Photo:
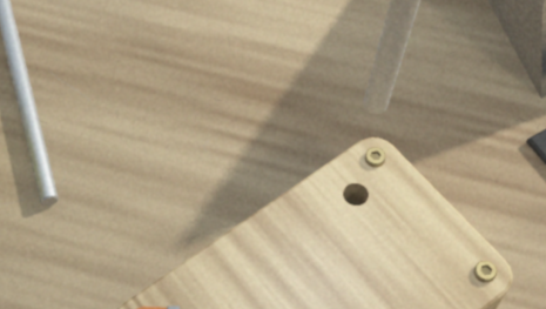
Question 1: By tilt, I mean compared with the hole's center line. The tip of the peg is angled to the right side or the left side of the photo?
It is angled to the left side.
